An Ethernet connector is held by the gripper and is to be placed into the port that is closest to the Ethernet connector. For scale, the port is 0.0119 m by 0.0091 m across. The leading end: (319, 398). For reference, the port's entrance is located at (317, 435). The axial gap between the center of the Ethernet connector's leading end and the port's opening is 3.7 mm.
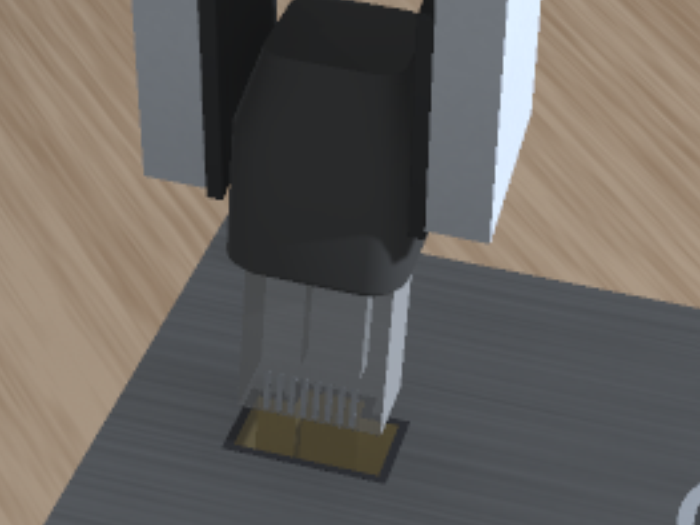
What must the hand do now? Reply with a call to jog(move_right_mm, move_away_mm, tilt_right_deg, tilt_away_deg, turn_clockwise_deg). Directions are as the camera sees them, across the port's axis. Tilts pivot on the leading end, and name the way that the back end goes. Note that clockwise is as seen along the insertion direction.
jog(0.0, 0.1, 0, 0, 0)
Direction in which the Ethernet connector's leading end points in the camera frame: [-0.06, 0.86, 0.50]
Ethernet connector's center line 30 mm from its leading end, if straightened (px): (345, 66)
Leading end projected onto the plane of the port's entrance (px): (316, 435)
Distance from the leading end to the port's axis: 0.1 mm
